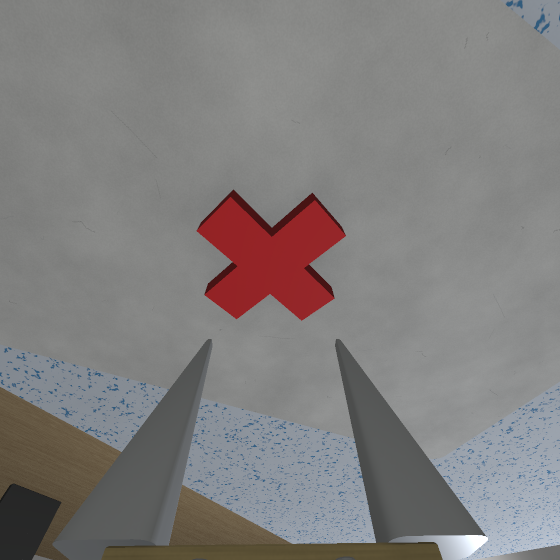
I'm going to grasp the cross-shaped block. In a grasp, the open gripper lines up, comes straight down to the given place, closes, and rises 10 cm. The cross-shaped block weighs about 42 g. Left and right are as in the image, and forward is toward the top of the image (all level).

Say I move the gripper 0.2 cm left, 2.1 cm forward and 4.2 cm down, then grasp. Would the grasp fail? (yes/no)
no

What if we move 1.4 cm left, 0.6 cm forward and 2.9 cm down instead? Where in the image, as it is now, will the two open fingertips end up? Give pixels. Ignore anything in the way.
[194, 296] and [302, 296]

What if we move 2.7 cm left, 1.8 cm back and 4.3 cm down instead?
[184, 313] and [278, 313]

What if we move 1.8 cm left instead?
[174, 342] and [297, 342]

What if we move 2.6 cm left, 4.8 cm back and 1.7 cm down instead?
[185, 377] and [281, 377]

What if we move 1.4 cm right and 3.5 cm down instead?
[246, 298] and [348, 298]

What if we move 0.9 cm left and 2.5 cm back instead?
[202, 376] and [314, 376]

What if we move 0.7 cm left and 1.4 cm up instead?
[190, 364] and [324, 364]

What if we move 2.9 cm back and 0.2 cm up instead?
[218, 383] and [330, 383]
